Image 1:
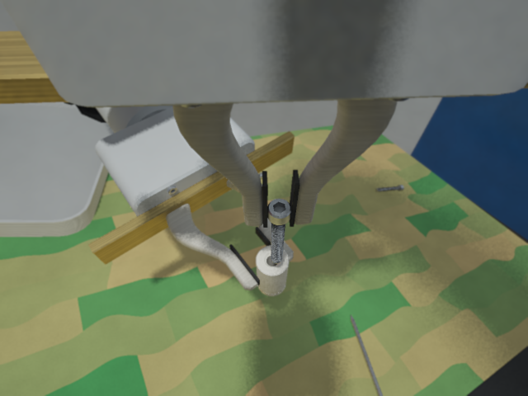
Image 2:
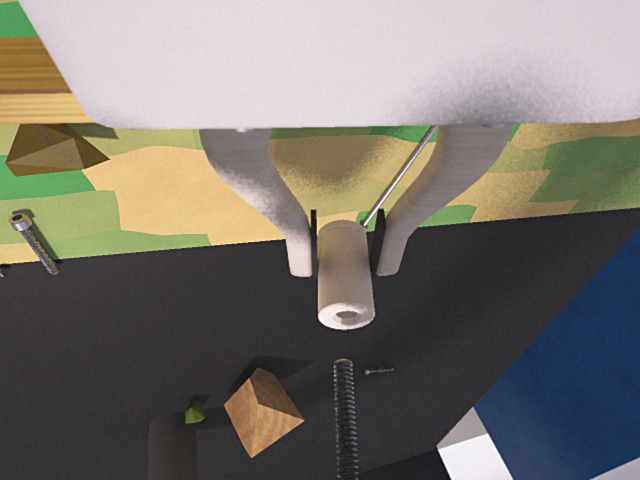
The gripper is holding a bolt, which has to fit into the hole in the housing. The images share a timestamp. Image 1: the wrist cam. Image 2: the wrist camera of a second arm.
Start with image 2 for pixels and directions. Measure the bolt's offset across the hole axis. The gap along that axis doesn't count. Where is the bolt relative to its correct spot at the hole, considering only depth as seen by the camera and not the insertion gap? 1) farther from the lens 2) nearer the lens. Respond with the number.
1
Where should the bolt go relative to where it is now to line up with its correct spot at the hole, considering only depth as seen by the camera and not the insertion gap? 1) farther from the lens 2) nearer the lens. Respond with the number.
2
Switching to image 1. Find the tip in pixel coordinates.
(276, 258)
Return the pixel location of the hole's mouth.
(272, 259)
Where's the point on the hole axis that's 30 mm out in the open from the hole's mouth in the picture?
(273, 226)
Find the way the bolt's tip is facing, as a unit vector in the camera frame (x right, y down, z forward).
[0.01, 0.58, 0.82]
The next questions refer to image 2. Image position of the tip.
(342, 362)
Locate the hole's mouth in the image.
(346, 317)
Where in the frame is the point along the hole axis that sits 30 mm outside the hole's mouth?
(354, 443)
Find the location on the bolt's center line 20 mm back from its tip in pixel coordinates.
(347, 449)
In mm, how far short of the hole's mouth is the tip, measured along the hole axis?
10.5 mm
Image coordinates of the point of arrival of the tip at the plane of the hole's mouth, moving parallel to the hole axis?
(341, 324)
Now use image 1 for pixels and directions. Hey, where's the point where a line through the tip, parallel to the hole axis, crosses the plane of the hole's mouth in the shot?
(275, 268)
